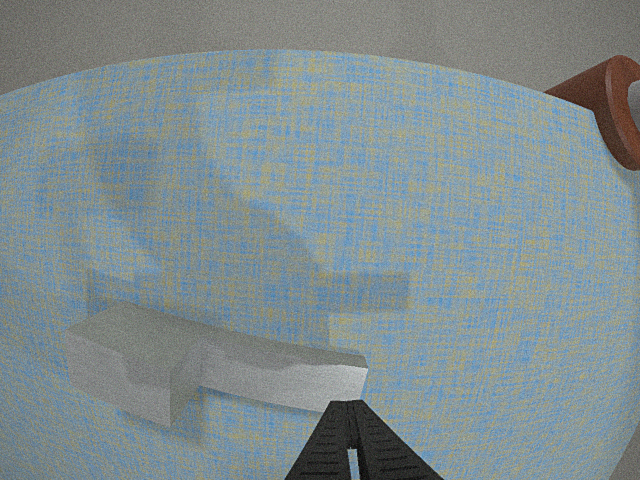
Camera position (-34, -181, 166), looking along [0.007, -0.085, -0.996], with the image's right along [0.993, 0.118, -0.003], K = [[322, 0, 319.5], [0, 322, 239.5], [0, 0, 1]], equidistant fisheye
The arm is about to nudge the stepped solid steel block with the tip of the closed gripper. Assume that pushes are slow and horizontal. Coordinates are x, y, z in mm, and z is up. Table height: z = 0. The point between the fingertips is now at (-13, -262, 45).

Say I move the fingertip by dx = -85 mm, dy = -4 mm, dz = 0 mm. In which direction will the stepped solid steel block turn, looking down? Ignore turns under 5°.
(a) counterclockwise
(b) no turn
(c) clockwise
b
